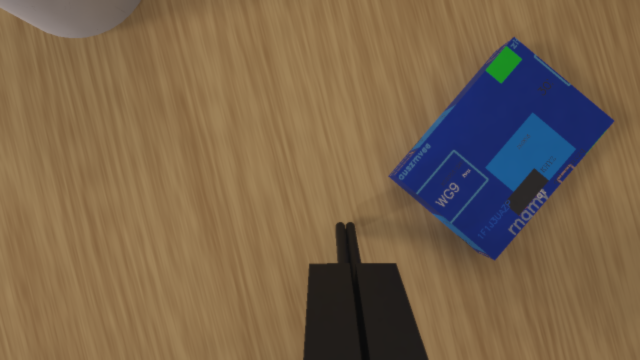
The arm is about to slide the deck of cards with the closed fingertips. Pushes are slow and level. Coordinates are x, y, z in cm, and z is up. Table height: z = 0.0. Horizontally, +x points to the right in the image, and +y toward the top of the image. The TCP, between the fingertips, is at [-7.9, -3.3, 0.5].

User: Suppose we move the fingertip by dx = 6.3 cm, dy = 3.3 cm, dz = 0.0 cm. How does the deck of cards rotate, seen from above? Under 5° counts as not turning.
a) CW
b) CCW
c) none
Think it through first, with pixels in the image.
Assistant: The push goes from [344, 228] to [474, 160].
In the image, it goes mostly right.
The center of mass is at [495, 150].
The push's line passes through the center of mass.
Pushing right, through the center of mass, slides it with almost no turn.
Answer: c
